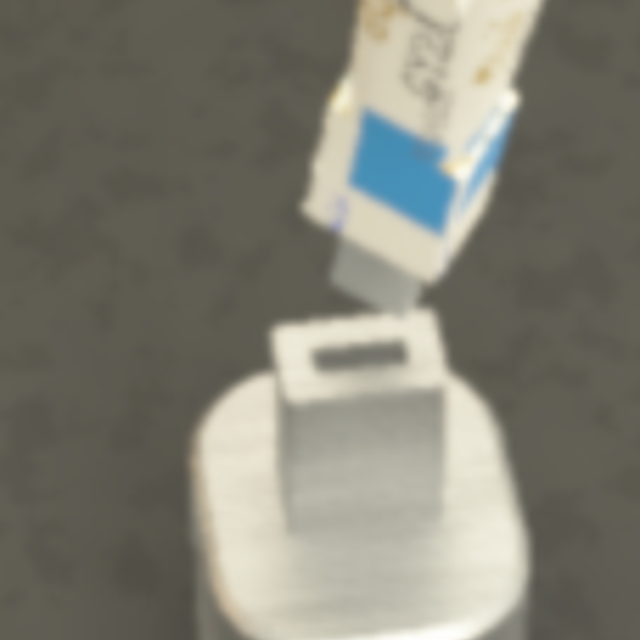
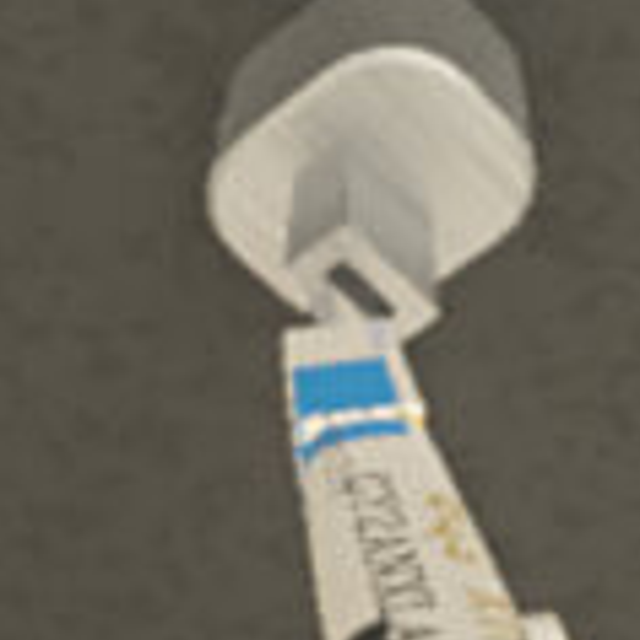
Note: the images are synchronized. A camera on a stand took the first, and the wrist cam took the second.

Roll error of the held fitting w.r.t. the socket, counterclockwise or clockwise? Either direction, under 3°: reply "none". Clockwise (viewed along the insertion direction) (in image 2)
Clockwise

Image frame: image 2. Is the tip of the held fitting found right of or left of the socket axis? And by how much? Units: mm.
Left, 3.3 mm

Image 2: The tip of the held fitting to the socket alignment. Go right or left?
Right

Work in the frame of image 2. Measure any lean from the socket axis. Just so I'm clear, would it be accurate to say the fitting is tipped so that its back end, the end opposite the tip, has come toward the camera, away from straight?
Yes

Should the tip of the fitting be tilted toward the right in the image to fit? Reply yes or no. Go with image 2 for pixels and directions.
yes

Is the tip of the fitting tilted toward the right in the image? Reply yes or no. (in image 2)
no

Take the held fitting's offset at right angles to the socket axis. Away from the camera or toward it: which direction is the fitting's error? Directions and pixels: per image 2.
Away from the camera.

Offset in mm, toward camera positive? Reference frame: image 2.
-1.2 mm
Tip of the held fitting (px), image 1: (371, 293)
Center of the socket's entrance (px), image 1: (360, 355)
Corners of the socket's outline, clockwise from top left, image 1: (308, 348), (405, 337), (411, 363), (314, 374)
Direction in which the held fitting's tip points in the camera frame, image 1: [-0.09, 0.53, 0.85]
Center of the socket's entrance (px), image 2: (360, 293)
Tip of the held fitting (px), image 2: (322, 325)
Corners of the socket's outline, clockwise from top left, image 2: (319, 274), (343, 257), (400, 311), (377, 328)
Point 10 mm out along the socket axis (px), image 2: (358, 358)
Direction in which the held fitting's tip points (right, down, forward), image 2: [-0.22, -0.41, 0.88]
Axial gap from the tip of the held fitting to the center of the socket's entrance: 3.8 mm
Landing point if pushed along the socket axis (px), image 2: (324, 302)
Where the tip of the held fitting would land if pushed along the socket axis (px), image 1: (371, 324)

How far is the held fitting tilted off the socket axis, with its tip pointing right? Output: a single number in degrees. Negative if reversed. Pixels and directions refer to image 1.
-7

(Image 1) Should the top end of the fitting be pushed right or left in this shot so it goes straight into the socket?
Left.
